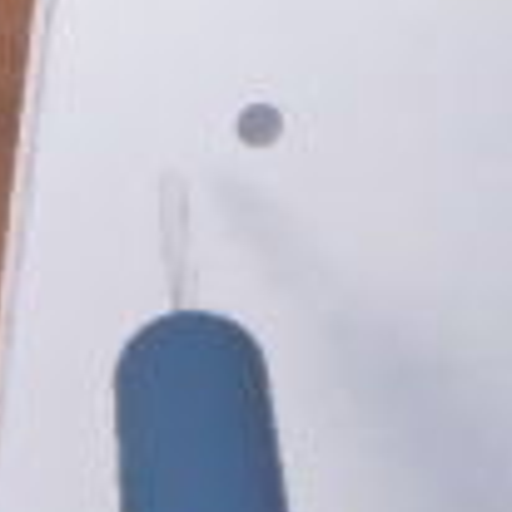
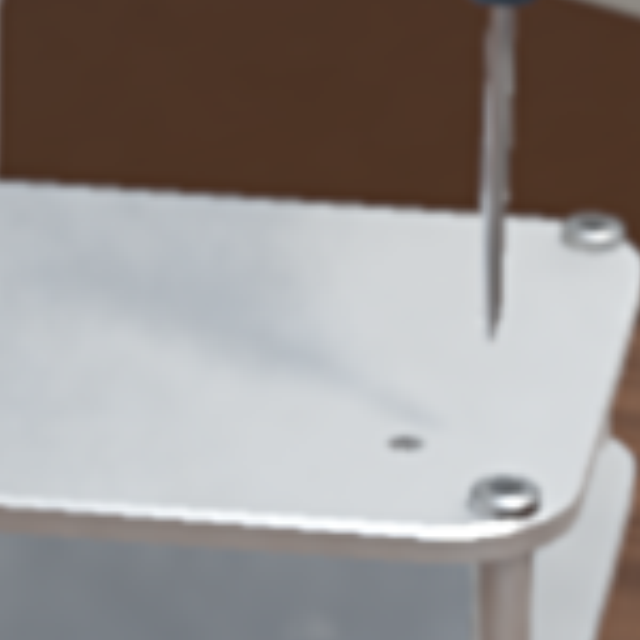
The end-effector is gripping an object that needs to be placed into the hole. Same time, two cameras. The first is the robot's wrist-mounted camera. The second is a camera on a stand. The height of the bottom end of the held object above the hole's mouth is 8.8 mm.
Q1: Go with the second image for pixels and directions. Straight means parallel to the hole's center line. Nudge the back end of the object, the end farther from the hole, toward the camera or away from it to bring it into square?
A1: Toward the camera

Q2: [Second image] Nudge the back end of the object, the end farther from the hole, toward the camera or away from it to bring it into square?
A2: Toward the camera

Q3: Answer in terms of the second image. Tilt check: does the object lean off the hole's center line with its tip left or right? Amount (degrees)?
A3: 0°
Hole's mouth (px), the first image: [259, 125]
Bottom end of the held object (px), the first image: [168, 165]
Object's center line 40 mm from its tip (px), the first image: [197, 448]
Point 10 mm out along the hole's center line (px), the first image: [270, 173]
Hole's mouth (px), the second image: [405, 443]
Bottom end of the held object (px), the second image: [488, 347]
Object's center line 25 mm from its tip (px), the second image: [500, 55]
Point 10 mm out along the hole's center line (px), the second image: [409, 331]
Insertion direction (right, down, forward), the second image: [-0.06, 0.96, 0.28]
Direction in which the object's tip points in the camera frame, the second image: [-0.06, 0.97, 0.22]
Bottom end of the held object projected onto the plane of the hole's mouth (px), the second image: [485, 446]
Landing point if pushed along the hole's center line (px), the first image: [163, 123]
